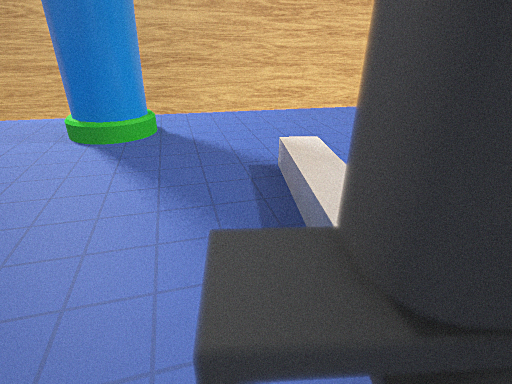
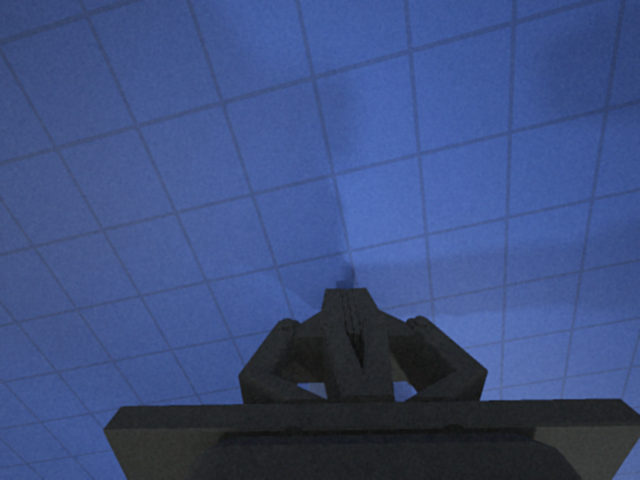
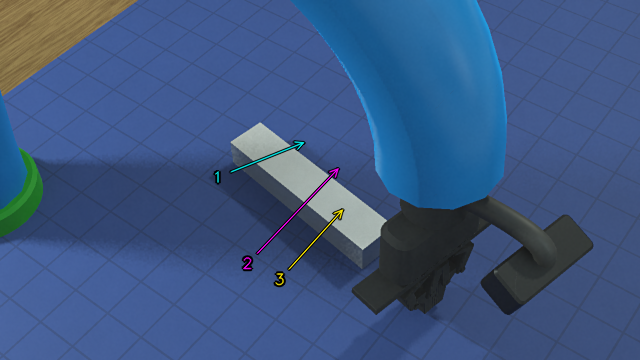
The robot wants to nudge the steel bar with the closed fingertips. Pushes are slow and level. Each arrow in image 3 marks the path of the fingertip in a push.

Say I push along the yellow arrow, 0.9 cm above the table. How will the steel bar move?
It slides, and turns counterclockwise by about 30° (seen from above).
